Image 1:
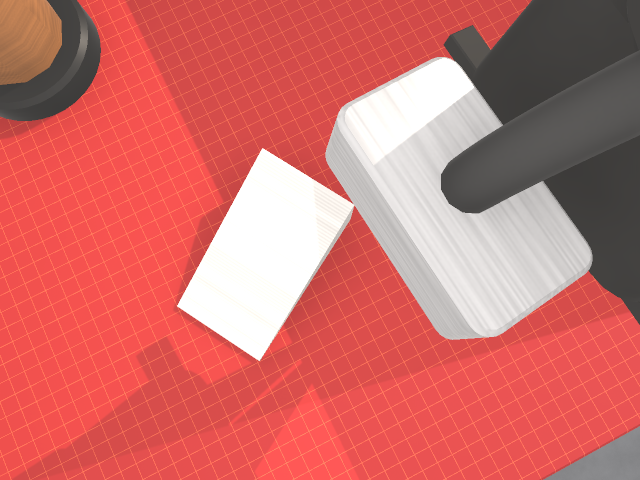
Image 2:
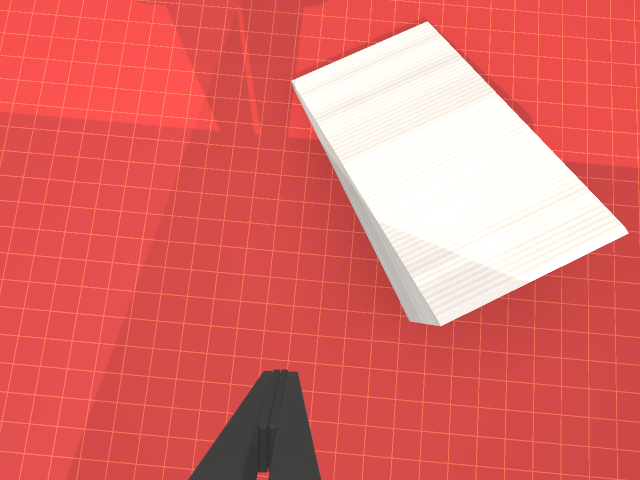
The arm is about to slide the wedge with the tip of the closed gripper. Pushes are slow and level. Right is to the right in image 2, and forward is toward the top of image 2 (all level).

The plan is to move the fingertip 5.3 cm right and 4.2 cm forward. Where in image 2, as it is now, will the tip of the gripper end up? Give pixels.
(462, 237)

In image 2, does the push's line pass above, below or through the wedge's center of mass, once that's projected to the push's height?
Below it

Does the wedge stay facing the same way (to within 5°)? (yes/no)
no

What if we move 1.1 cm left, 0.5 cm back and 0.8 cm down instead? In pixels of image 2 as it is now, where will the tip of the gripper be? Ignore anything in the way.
(244, 398)

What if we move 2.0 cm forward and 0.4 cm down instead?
(282, 315)

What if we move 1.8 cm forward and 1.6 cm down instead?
(285, 318)

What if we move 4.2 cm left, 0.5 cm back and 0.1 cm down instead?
(129, 403)

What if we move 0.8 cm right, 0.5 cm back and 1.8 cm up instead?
(307, 421)

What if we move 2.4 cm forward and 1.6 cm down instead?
(286, 300)
